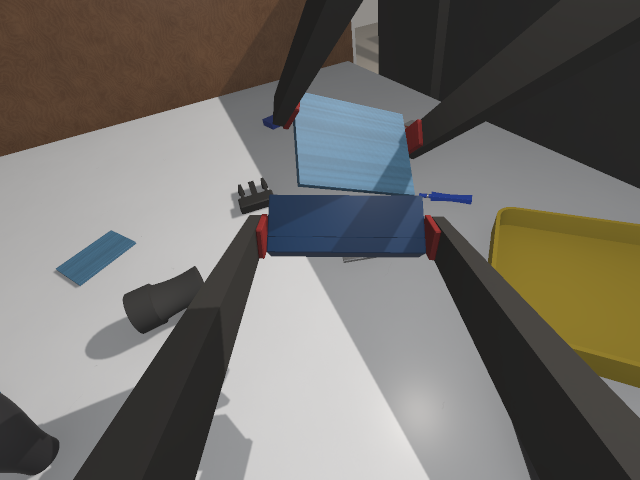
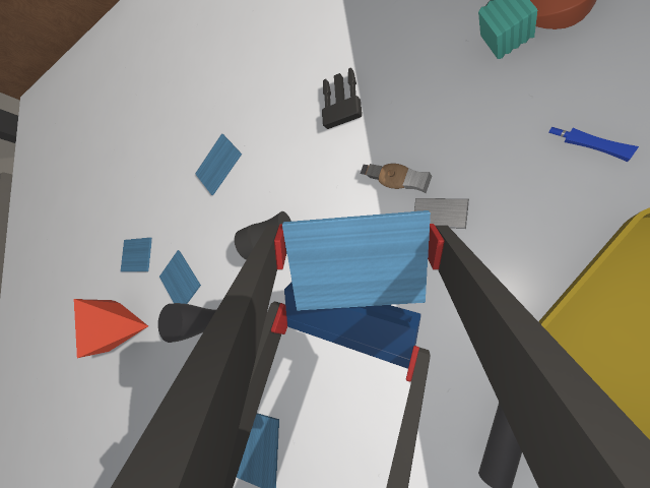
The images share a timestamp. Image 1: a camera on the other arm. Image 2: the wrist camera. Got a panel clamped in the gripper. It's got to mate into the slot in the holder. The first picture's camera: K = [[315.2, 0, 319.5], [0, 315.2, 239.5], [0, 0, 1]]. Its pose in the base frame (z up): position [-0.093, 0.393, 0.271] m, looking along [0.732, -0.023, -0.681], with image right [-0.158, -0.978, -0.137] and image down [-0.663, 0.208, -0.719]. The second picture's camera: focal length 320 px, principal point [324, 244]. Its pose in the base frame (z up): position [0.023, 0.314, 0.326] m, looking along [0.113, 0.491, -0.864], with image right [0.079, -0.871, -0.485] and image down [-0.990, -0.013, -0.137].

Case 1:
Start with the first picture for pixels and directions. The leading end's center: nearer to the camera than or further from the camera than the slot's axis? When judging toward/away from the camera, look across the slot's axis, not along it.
Nearer
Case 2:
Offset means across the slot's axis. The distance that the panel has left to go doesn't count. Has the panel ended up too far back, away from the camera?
No
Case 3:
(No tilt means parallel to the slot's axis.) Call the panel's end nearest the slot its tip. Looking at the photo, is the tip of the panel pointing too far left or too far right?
It's pointing too far right.
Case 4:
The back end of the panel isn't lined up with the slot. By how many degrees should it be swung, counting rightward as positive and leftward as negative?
+5.2°
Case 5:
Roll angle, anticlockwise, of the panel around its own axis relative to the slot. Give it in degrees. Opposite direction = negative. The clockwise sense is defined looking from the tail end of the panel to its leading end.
24.2
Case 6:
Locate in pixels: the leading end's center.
[360, 191]
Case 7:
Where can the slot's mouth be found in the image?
[344, 199]
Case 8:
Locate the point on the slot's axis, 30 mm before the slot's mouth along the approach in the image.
[344, 136]
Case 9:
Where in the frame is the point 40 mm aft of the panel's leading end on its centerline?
[351, 107]
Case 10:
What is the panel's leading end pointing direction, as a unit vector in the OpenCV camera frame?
[0.08, 0.97, -0.22]
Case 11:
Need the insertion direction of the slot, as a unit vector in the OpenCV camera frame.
[-0.01, 0.97, -0.22]
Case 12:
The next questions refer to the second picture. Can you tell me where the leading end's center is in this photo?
[360, 305]
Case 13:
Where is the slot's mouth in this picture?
[348, 301]
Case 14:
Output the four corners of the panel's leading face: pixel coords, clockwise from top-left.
[297, 307], [423, 299], [425, 302], [296, 310]
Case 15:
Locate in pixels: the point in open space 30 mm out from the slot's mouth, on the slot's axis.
[350, 243]
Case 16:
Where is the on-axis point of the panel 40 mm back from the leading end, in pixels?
[355, 220]
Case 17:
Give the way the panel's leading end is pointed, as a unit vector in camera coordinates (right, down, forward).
[0.10, 0.89, 0.45]
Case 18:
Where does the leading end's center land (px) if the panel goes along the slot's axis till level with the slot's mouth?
[359, 309]
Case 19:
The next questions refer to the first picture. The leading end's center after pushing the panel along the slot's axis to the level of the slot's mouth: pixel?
[361, 197]
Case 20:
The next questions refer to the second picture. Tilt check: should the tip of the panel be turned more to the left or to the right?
left
